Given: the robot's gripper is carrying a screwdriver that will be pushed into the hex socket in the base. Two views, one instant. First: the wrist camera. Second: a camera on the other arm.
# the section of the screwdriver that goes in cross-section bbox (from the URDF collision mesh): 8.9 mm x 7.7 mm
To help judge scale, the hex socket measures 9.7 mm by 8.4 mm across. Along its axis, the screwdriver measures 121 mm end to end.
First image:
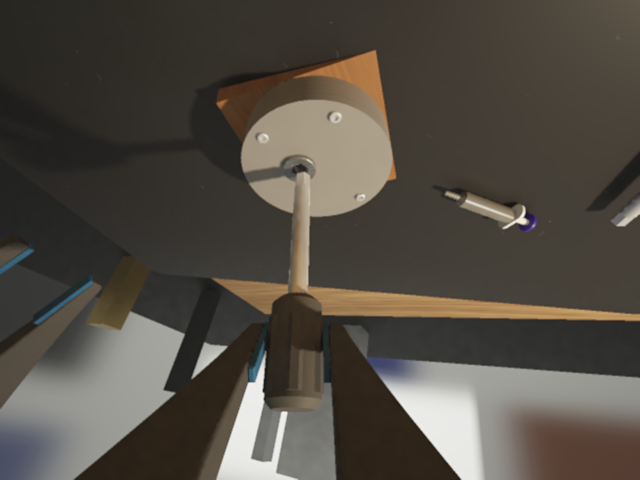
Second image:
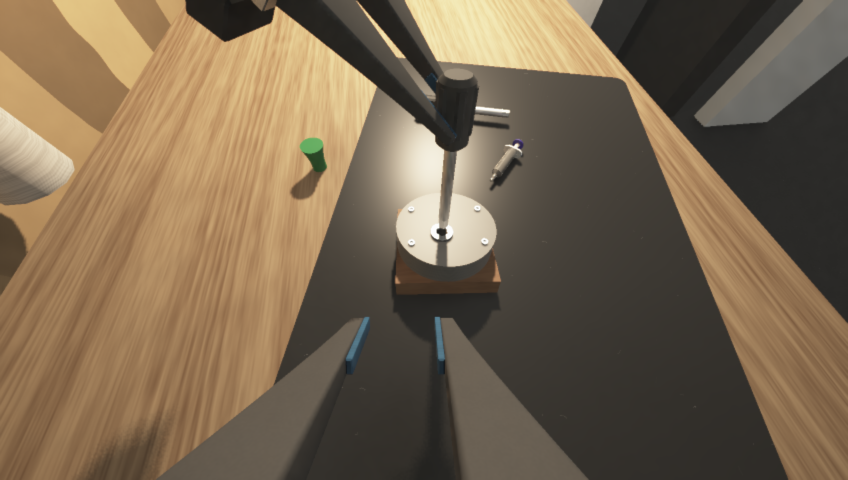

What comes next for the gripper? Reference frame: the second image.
Move the screwdriver 2.3 mm towards the camera. Then push it straight in.
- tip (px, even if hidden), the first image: [302, 176]
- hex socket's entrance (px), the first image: [299, 170]
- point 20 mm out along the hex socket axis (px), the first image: [297, 195]
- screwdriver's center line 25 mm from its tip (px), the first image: [301, 209]
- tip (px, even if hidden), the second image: [442, 225]
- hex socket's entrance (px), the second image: [441, 231]
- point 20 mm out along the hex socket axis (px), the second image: [443, 215]
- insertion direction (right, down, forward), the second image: [-0.02, 0.64, 0.76]
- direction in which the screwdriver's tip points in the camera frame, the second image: [-0.02, 0.65, 0.76]
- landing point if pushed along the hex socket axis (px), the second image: [442, 229]
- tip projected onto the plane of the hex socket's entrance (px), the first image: [303, 171]
